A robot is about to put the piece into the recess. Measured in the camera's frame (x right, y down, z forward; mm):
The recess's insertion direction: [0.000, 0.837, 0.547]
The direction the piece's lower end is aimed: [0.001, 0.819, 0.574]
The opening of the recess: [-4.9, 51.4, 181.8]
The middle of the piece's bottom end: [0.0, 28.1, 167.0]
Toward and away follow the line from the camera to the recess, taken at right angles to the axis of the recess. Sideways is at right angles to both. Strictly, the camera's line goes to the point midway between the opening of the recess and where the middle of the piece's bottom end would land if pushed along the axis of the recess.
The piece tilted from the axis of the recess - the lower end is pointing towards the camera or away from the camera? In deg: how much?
Away, 2°

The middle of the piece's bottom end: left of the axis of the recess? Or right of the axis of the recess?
Right

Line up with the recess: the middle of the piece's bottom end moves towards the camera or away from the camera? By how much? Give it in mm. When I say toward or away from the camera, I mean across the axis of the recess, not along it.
0 mm
